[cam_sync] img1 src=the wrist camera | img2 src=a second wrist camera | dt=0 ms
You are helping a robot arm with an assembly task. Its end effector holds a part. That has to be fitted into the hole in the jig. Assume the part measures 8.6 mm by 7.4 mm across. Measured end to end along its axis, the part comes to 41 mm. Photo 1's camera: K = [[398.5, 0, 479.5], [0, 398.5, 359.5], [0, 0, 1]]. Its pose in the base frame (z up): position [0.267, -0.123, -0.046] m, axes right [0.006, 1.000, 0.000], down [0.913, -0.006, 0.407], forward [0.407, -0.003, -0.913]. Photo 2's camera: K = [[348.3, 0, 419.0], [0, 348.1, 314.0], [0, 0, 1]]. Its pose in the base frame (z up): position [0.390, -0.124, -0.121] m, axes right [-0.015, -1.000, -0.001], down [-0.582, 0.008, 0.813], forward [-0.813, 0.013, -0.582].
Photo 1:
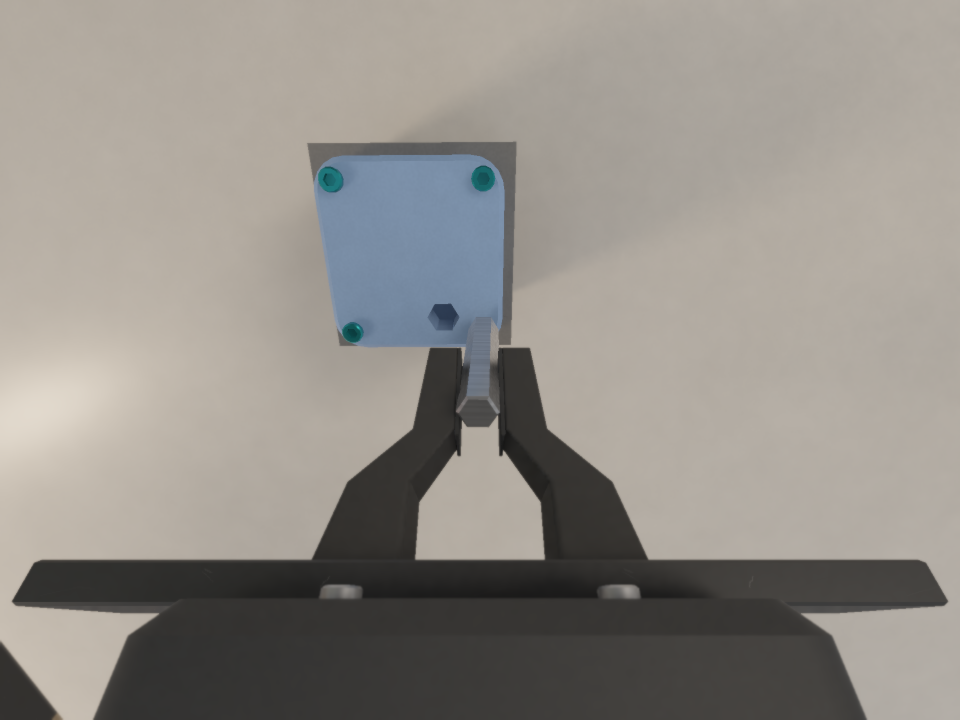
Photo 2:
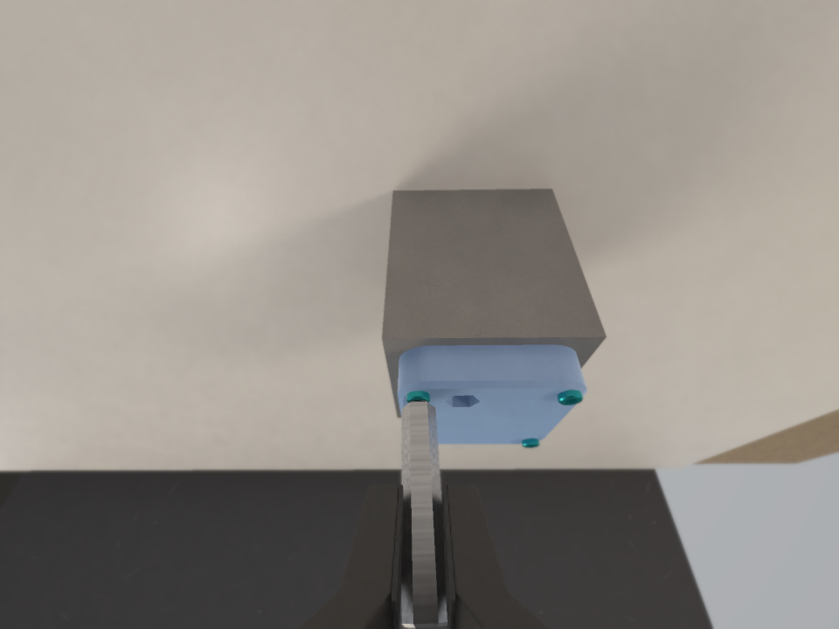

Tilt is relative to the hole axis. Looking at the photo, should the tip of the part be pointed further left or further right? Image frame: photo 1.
It should be pointed further left.
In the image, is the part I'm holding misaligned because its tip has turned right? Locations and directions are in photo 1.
Yes
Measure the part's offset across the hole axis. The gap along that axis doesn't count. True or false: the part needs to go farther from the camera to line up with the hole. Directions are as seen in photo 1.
False
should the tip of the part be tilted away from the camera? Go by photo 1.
yes
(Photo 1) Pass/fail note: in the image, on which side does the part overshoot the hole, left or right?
Right
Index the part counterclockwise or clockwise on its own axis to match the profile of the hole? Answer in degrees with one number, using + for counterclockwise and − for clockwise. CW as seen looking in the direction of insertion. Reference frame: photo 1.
0
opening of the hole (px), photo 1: [443, 317]
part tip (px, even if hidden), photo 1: [483, 328]
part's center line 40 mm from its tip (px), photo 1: [477, 409]
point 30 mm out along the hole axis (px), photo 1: [432, 359]
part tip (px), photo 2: [418, 406]
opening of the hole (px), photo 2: [462, 401]
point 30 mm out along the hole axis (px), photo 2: [472, 537]
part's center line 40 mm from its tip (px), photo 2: [425, 615]
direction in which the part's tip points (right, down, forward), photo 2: [-0.03, -0.77, 0.63]
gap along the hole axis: 2.3 mm
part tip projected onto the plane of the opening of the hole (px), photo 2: [418, 397]
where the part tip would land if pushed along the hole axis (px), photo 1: [483, 325]
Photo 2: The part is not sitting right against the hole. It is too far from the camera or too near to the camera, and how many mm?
Too near to the camera, by 3.2 mm.
